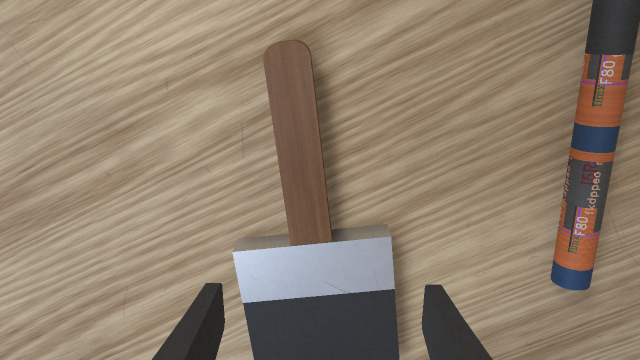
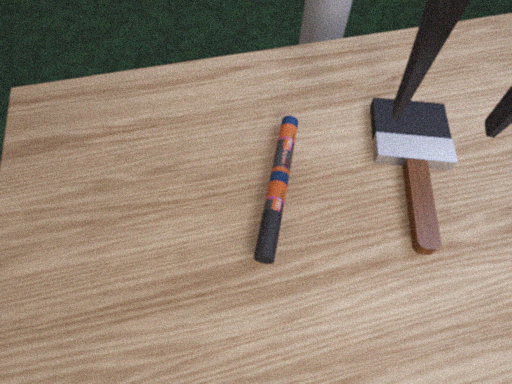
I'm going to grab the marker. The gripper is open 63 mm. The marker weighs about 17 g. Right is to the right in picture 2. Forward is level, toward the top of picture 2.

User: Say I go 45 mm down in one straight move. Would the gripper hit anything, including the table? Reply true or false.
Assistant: false
